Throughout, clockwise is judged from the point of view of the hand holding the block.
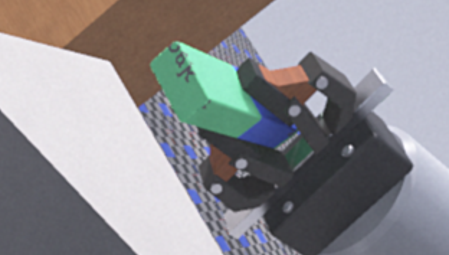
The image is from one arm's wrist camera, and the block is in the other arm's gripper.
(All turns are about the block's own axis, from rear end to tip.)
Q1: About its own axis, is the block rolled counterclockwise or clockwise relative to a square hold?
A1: counterclockwise

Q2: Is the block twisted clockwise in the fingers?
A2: no

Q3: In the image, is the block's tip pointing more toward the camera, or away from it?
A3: toward
